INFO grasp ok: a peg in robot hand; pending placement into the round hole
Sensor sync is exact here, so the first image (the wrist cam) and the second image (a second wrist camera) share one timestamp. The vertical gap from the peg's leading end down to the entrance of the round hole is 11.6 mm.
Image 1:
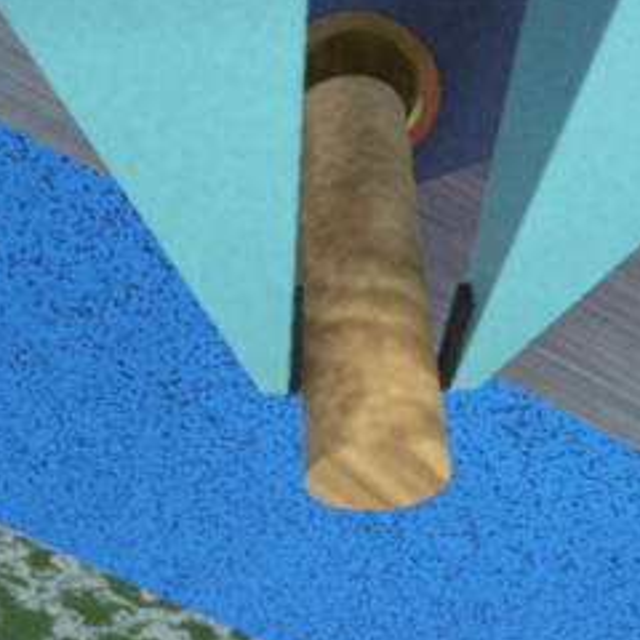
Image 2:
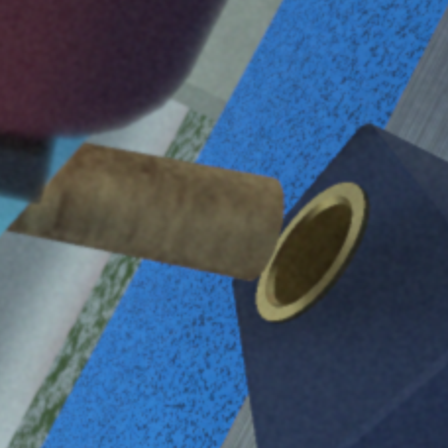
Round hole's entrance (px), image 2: (305, 251)

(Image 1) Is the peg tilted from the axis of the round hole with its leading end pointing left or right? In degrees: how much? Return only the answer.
15° left

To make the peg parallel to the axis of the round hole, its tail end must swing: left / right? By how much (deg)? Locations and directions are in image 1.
15° left
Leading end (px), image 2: (259, 229)
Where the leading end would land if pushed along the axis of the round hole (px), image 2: (304, 252)

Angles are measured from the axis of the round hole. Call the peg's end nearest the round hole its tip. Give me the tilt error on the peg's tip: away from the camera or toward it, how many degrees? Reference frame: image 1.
Toward the camera, 7°

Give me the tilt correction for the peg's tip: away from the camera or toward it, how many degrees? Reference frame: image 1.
Away from the camera, 7°
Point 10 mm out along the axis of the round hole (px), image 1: (348, 117)
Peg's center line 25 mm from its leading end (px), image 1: (354, 211)
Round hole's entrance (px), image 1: (356, 92)
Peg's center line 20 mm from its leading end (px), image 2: (174, 212)
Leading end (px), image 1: (347, 123)
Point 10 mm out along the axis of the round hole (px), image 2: (267, 231)
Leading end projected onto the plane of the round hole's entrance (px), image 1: (355, 94)
